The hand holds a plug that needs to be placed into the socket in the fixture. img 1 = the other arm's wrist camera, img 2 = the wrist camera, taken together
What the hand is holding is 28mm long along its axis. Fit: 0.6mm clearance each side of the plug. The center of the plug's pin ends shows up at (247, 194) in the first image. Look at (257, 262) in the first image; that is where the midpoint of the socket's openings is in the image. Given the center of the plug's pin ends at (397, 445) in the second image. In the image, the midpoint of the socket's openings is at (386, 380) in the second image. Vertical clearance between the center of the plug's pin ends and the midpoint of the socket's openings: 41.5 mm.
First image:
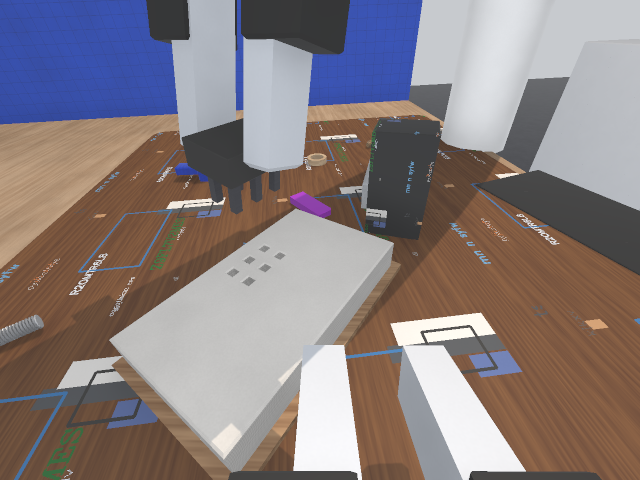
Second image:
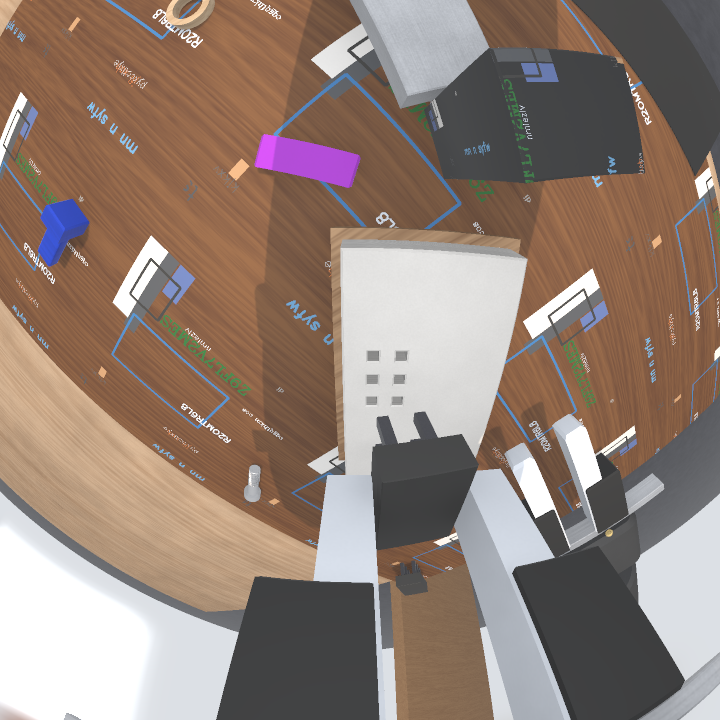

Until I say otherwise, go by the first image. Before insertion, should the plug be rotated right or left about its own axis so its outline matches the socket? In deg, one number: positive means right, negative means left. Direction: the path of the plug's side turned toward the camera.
0
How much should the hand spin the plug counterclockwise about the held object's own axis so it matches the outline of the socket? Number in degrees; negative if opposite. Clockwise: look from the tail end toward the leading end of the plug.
0
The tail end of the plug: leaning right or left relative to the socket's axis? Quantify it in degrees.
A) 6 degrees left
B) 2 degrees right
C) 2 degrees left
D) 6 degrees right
D
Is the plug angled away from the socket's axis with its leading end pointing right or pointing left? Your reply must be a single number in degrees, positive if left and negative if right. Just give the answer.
6
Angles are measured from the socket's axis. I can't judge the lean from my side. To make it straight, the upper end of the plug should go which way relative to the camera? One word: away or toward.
away
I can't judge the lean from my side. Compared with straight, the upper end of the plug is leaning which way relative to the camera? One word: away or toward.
toward
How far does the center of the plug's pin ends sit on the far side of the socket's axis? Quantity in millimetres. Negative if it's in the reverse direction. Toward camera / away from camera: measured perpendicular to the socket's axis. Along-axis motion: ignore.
0.5
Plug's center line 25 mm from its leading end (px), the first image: (242, 142)
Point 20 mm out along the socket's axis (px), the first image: (250, 233)
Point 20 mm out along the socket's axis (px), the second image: (389, 409)
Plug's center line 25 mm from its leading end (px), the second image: (418, 505)
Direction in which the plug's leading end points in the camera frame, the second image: [-0.16, -0.51, 0.85]
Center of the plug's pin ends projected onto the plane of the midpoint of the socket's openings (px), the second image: (388, 376)
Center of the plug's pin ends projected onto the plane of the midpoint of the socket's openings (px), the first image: (261, 261)
